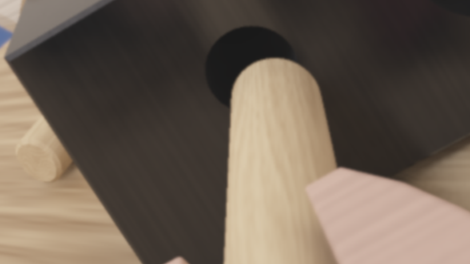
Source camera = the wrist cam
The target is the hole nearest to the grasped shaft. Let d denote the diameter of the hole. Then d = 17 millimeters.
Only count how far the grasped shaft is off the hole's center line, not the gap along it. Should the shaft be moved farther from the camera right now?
No

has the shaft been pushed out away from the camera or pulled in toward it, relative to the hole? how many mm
pushed out away from the camera, 4 mm

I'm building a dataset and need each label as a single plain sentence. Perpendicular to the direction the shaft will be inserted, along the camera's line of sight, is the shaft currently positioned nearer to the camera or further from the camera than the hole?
It is positioned further from the camera.

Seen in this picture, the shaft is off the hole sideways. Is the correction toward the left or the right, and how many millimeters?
Toward the left, 3 mm

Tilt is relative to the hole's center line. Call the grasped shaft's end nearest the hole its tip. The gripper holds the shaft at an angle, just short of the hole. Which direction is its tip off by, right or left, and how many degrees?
Right, 5 degrees

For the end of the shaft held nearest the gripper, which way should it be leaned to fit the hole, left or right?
right

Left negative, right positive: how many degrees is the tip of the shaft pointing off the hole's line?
5°

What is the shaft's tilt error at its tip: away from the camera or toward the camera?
The tip is off by 5° away from the camera.

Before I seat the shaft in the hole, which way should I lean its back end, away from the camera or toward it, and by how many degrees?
Away from the camera, by 5 degrees.

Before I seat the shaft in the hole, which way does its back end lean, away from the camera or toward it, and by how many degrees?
Toward the camera, by 5 degrees.
